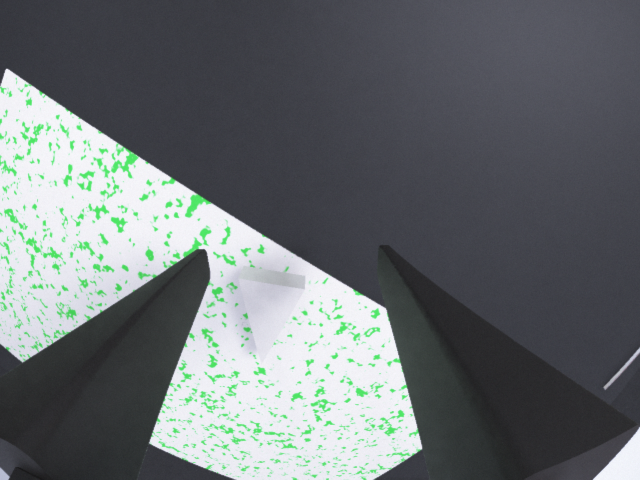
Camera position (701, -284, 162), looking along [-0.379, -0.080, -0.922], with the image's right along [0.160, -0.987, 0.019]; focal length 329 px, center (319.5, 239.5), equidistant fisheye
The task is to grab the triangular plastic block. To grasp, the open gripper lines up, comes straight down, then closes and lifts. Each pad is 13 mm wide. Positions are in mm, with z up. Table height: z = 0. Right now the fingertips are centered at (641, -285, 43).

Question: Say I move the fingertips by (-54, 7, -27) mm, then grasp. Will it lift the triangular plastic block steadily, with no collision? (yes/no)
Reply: no

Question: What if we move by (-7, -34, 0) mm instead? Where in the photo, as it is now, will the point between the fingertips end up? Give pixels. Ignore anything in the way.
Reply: (368, 287)

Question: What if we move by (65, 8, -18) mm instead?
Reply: (297, 94)

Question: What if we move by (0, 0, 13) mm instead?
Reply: (289, 278)

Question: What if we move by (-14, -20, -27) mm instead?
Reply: (330, 268)

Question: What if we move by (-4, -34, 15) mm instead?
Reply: (375, 300)

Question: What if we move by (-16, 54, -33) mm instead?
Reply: (191, 246)

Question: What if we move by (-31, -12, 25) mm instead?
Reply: (310, 364)

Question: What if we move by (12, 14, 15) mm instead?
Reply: (252, 245)
